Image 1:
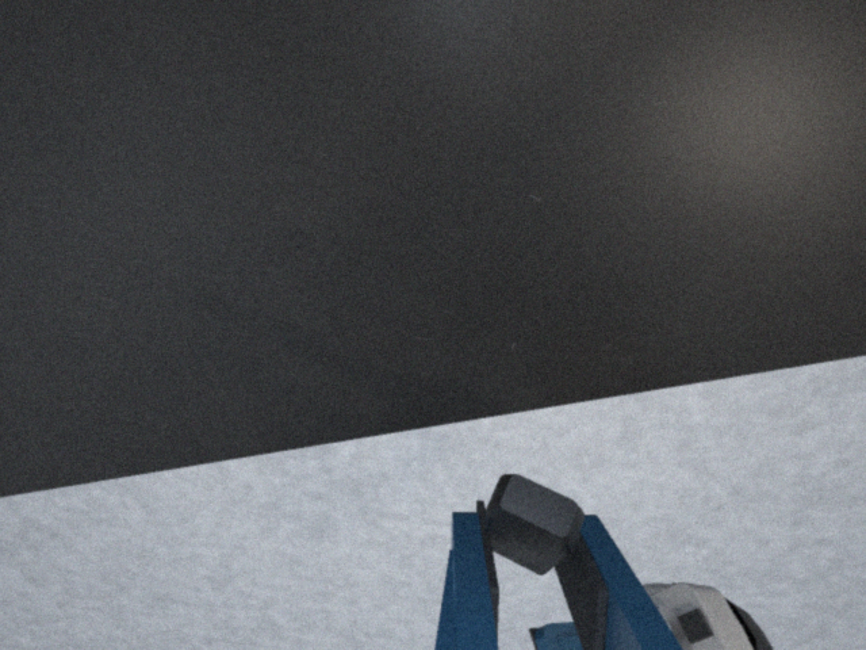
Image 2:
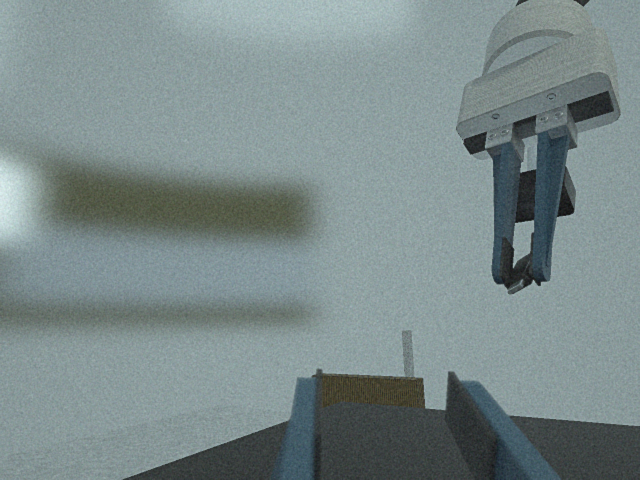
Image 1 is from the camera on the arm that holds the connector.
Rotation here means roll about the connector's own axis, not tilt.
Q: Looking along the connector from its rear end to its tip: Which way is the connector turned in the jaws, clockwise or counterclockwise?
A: clockwise

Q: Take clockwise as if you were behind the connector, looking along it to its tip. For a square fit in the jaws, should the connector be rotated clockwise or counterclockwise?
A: counterclockwise

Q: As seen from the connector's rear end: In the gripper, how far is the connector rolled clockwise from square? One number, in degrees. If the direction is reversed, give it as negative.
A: 26
